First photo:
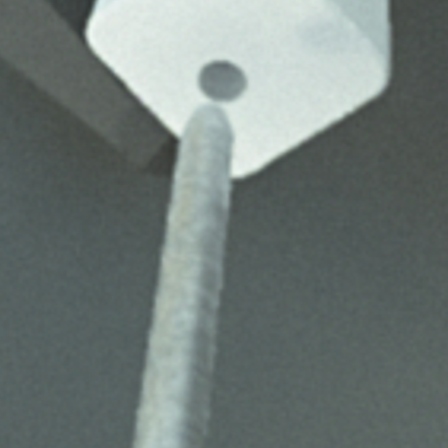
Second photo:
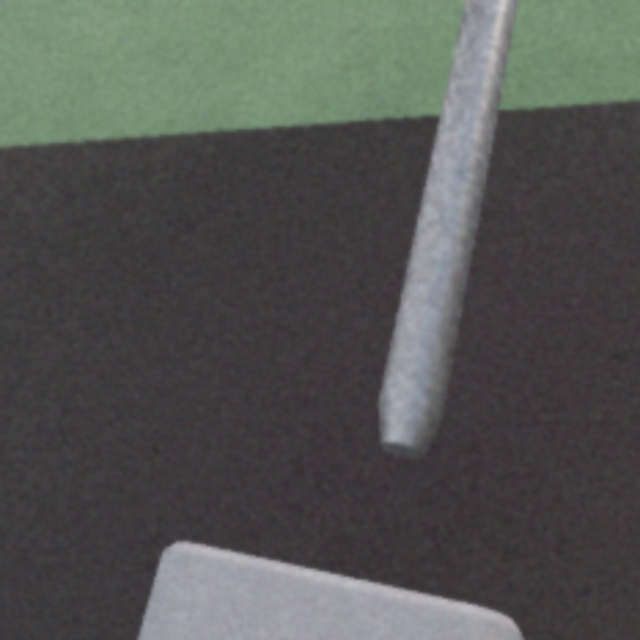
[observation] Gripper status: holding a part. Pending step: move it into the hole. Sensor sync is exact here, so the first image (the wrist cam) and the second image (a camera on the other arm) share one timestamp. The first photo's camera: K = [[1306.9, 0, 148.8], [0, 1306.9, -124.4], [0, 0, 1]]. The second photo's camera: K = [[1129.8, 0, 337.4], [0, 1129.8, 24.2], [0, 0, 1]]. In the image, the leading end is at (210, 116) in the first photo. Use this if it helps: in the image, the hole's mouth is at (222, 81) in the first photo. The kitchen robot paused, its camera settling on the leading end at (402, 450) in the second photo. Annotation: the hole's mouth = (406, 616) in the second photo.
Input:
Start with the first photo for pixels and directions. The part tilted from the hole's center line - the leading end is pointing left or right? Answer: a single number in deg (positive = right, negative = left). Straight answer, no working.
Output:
-2

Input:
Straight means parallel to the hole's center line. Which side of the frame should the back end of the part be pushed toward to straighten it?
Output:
Left

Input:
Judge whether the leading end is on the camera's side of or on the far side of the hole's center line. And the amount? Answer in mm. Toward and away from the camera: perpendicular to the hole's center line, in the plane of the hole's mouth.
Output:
camera's side, 3.3 mm

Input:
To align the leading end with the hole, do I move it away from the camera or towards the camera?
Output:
away

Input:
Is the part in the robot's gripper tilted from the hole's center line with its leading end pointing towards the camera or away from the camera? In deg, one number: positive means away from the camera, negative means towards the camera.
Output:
-2

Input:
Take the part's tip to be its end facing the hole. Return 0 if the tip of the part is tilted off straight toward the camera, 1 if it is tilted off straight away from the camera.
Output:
0

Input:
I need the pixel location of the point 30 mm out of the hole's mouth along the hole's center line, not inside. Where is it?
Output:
(188, 261)

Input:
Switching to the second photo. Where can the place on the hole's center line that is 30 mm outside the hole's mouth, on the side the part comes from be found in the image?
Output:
(467, 257)

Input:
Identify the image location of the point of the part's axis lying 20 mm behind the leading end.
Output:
(445, 232)

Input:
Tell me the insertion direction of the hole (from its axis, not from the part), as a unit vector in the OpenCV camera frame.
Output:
[-0.22, 0.82, -0.53]

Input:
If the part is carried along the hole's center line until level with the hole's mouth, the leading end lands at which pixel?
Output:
(373, 605)

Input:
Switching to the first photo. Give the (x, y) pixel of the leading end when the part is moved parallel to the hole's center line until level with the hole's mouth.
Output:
(222, 56)

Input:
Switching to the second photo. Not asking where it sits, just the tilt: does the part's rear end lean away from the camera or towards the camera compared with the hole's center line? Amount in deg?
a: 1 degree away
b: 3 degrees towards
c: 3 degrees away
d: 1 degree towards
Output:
c

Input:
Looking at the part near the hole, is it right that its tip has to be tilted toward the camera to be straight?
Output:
No
